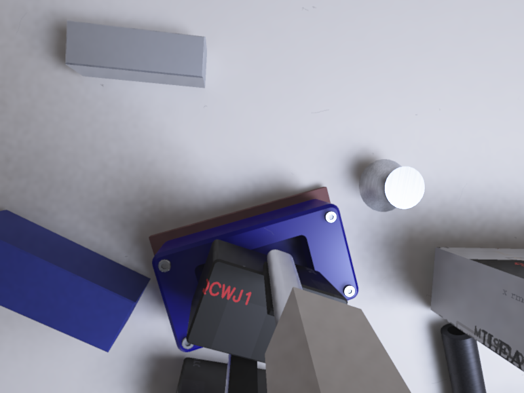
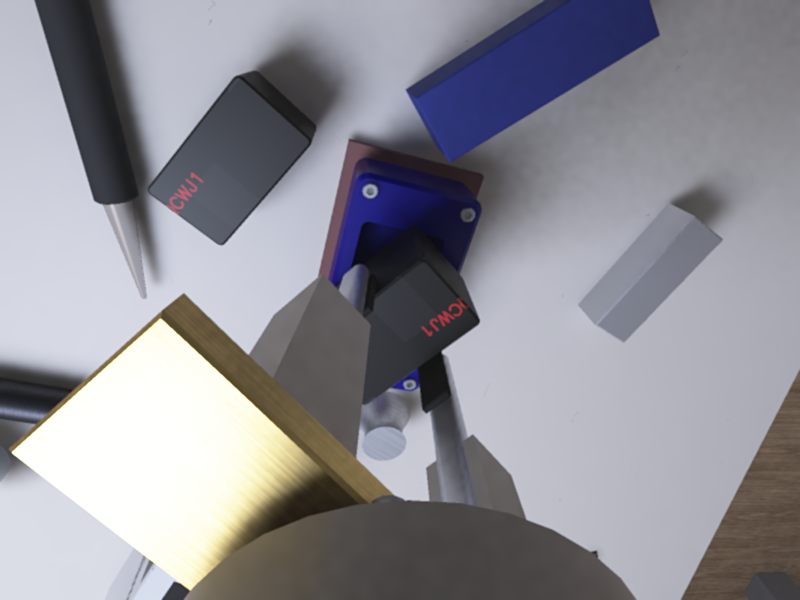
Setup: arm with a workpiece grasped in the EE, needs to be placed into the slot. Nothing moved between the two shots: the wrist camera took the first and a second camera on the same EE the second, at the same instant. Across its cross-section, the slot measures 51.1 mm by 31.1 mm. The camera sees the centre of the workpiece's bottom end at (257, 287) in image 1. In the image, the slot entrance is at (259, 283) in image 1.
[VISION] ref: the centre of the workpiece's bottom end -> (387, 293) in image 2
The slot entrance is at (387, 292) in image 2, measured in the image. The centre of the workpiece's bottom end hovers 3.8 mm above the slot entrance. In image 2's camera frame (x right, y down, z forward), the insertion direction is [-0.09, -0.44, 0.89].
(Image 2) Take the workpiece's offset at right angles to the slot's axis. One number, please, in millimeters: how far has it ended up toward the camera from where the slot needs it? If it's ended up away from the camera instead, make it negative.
+1.4 mm
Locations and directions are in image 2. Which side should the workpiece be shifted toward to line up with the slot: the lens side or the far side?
the far side
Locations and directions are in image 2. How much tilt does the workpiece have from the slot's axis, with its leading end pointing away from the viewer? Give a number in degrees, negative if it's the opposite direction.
-1
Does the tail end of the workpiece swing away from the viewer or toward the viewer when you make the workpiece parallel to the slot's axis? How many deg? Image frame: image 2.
1° toward
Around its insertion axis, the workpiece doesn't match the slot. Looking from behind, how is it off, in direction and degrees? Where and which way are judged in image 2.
Clockwise by 35°
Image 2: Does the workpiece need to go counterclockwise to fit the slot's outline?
Yes
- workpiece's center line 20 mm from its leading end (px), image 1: (265, 307)
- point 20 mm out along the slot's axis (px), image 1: (265, 300)
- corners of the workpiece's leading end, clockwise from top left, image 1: (215, 240), (319, 273), (298, 333), (192, 303)
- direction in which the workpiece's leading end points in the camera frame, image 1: [-0.15, -0.07, 0.99]
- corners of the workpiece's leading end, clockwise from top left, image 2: (312, 307), (414, 225), (462, 280), (364, 354)
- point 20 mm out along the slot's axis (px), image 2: (391, 318)
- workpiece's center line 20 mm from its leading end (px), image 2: (390, 321)
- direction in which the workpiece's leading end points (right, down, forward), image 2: [-0.07, -0.45, 0.89]
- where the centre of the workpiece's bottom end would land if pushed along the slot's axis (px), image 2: (386, 289)
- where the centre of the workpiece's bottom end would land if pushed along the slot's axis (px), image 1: (256, 284)
